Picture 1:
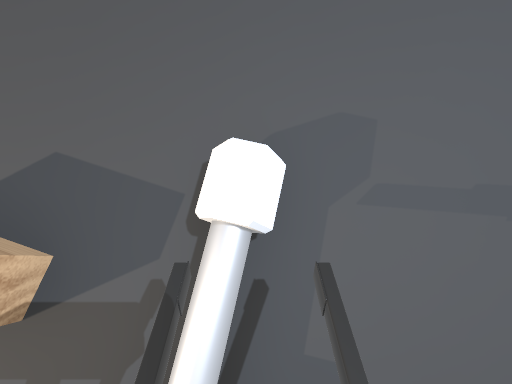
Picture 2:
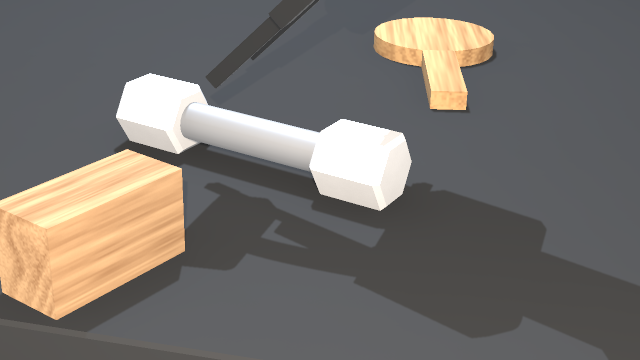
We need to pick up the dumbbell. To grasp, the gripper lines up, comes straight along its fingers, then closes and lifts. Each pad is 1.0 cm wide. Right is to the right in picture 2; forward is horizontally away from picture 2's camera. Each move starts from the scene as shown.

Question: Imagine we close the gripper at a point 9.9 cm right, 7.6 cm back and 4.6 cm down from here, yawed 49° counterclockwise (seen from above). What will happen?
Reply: A finger hits the dumbbell on the way in.

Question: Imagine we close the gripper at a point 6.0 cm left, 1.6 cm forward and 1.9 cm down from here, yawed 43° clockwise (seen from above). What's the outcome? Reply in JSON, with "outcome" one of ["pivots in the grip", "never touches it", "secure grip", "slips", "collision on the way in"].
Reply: {"outcome": "slips"}

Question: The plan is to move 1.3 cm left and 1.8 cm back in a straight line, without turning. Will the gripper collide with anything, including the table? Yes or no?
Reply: No

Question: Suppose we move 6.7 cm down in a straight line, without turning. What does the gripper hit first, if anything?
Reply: The dumbbell
